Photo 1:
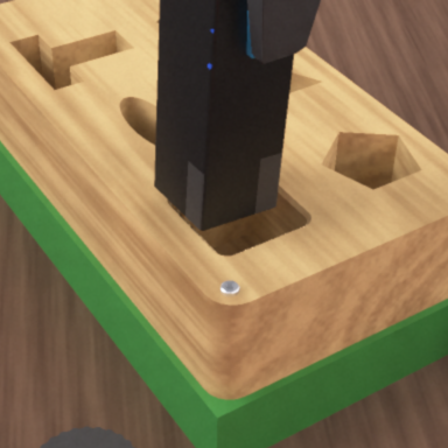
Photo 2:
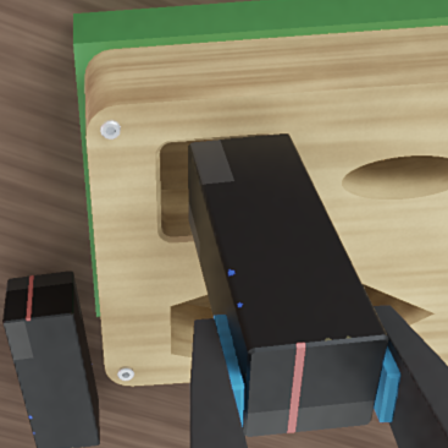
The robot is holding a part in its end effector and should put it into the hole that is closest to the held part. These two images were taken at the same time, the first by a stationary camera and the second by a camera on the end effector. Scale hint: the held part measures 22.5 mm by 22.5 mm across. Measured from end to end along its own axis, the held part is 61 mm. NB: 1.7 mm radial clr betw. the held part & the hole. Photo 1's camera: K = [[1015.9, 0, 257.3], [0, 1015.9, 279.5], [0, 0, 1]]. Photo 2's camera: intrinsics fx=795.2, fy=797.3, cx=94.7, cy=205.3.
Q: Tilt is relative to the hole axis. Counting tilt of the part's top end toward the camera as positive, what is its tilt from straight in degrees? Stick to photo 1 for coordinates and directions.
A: -4°
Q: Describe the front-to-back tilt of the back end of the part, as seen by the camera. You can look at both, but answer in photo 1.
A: Leaning away from the camera
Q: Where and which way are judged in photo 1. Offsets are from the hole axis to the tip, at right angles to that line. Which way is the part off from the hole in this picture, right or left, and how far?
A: Left, 6 mm
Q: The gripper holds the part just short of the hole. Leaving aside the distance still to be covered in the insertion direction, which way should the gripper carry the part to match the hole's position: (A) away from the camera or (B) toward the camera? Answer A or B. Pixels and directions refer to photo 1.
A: B
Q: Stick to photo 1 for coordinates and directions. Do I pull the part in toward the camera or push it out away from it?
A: Pull it in toward the camera, 1 mm.
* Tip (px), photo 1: x=214, y=197
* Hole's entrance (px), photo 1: x=239, y=208
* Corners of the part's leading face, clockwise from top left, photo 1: x=155, y=187, x=226, y=165, x=275, y=207, x=201, y=231
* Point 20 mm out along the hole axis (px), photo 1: x=241, y=142
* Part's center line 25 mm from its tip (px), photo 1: x=221, y=107
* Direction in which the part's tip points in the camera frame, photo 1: [-0.09, 0.78, 0.62]
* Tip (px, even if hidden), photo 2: x=237, y=178
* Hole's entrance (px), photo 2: x=216, y=190
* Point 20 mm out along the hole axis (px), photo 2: x=230, y=240
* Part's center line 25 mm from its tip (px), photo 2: x=262, y=250
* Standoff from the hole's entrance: 3 mm
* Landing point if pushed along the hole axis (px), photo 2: x=235, y=172
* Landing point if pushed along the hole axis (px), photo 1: x=214, y=205
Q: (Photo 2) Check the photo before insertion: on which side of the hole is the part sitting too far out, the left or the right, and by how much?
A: The right, 5 mm
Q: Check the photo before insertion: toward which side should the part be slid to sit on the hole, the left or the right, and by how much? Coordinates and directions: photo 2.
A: The left, 5 mm
